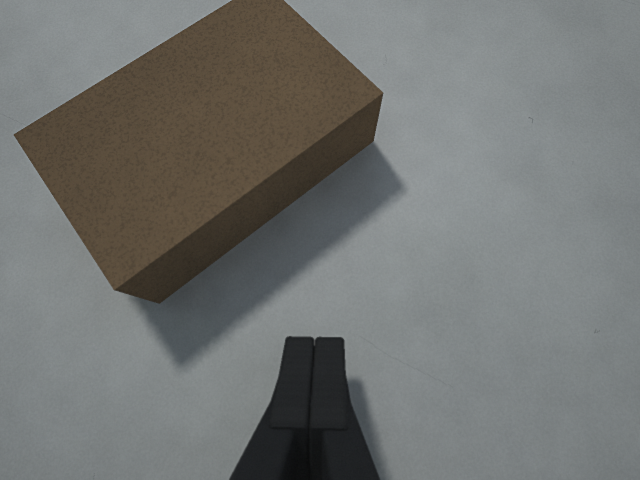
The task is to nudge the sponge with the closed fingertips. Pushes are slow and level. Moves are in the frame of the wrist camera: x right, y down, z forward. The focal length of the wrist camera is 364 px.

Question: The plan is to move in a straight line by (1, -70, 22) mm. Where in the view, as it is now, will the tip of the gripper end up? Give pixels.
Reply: (317, 134)

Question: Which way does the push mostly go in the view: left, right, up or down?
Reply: up

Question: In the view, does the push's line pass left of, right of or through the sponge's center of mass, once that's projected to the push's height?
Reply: Right of it

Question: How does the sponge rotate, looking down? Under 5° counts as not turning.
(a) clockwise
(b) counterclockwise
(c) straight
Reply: b
